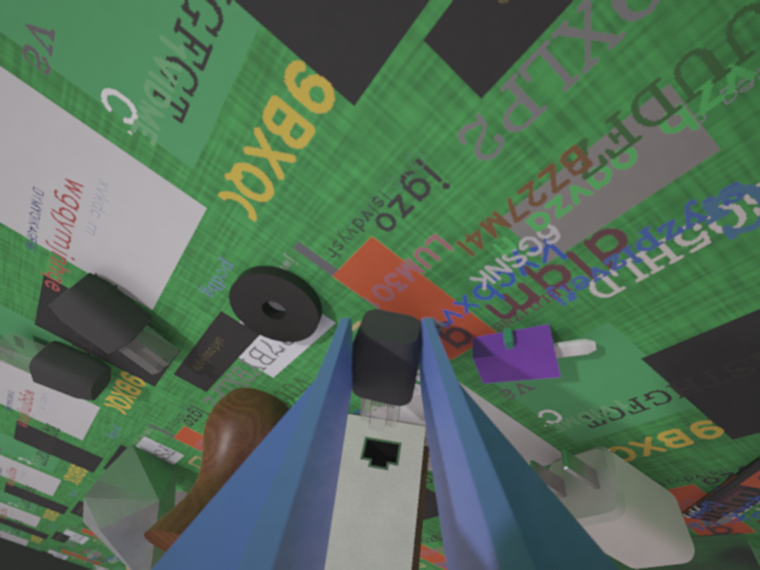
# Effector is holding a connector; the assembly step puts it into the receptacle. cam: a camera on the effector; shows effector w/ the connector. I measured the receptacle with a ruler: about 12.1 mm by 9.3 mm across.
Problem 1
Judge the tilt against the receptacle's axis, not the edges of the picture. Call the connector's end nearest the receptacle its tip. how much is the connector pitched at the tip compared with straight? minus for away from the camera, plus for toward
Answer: +4°
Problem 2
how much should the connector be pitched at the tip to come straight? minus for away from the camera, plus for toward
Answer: -4°
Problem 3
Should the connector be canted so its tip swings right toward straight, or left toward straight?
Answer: Right
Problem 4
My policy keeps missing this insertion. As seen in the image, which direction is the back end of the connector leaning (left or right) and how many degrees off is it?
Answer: Right, 4 degrees
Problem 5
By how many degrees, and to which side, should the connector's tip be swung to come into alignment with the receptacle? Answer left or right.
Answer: 4 degrees, right
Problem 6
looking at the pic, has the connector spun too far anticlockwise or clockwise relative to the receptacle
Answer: clockwise
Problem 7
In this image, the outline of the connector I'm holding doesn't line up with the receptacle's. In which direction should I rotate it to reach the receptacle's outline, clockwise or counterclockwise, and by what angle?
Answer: Counterclockwise, 3°.
